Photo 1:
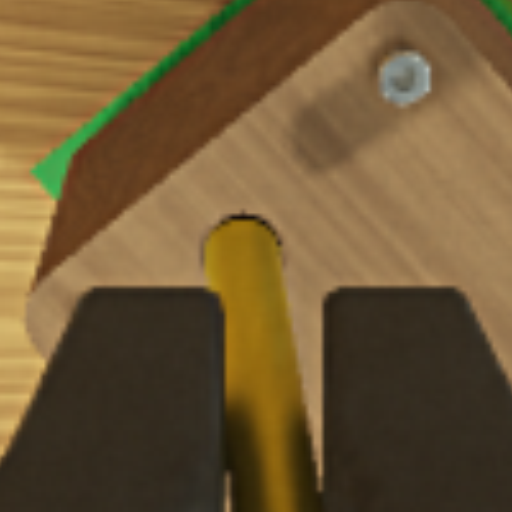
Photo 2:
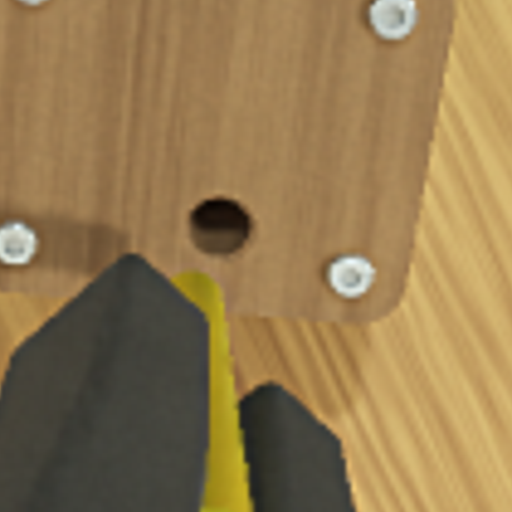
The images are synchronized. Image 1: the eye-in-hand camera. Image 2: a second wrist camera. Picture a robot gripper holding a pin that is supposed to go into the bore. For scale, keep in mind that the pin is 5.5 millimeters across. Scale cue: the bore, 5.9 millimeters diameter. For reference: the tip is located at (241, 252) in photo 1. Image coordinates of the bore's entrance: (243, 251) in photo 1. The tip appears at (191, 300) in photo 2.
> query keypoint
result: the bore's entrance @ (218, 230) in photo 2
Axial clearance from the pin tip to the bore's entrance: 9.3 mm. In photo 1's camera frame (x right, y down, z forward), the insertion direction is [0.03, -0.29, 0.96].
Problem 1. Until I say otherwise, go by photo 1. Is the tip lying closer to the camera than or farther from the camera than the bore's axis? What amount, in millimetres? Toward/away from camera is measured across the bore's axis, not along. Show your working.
Photo 1: tip at (241, 252), bore at (243, 251)
Photo 2: tip at (191, 300), bore at (218, 230)
Let g be the gap along the axis, d the offset away from photo 1's camera, and s the offset to the right in photo 1
s ≈ -0.2 mm
In photo 1 it looks 0.1 mm out along the axis: 0.36 g + 0.93 d = 0.1
In photo 2 it looks 6.2 mm out along the axis: 0.43 g - 0.58 d - 0.69 s = 6.2
Solving: g = 9.4 mm, d = -3.5 mm
=> Closer, 3.5 mm

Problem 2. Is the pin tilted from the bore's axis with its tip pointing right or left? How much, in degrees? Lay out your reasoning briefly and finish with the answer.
Tip at (241, 252)
30 mm back along its center line: (274, 488)
If it were straight, that would be at (234, 435)
The difference has a component of 41.5 px right
At about 16.82 px/mm, that's 41.5 / 16.82 = 2.5 mm
Its back end leans asin(2.5 / 30) = 5° that way, so its tip points left
=> Left, 5°

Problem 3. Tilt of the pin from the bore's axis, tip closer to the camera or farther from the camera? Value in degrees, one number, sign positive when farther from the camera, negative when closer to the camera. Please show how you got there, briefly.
If it were straight, the pin would be seen about 21° from end-on
It's seen about 28° from end-on
Its back end leans 28 - 21 = 7° farther from the camera, so its tip points closer to the camera
=> -7
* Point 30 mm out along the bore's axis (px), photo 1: (238, 420)
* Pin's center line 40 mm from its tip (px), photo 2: (209, 493)
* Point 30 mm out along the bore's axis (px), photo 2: (222, 393)
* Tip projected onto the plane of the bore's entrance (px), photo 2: (191, 254)
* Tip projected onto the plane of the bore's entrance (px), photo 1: (242, 209)
